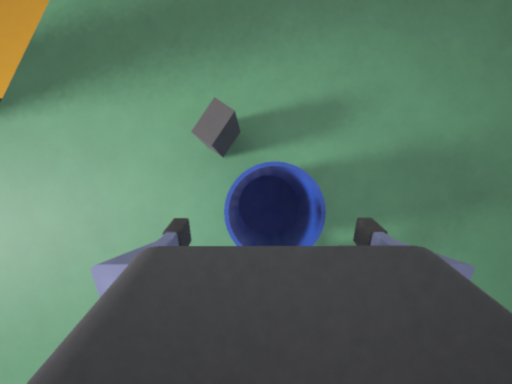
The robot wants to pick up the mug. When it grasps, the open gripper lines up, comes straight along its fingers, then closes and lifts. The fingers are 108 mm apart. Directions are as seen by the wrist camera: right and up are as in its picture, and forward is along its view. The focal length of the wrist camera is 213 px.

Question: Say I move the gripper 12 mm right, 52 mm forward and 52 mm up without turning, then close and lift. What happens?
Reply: It slips out as the fingers close.

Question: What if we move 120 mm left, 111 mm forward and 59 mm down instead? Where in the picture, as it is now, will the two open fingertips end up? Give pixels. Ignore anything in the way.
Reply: (118, 263) and (209, 262)

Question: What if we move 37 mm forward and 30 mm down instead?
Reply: (204, 258) and (334, 258)

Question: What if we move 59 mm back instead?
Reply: (143, 257) and (425, 256)

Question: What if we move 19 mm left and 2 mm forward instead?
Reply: (162, 229) and (323, 229)
